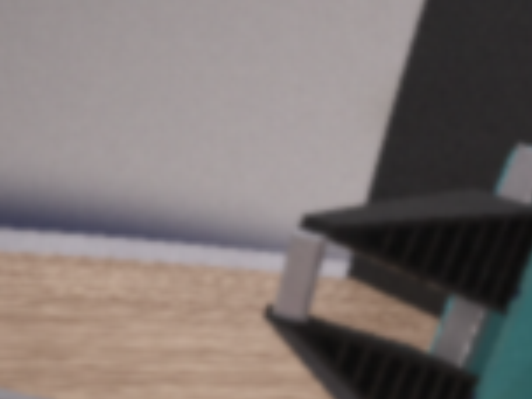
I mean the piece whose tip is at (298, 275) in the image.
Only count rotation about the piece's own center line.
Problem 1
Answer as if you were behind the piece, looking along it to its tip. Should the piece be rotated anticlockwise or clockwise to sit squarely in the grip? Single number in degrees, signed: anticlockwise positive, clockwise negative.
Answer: 8
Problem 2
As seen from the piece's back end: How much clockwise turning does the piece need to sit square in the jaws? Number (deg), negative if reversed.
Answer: -8
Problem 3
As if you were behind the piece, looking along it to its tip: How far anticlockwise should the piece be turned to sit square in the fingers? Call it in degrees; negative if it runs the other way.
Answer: 8
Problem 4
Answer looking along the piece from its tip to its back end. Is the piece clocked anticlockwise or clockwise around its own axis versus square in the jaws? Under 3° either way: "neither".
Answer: anticlockwise
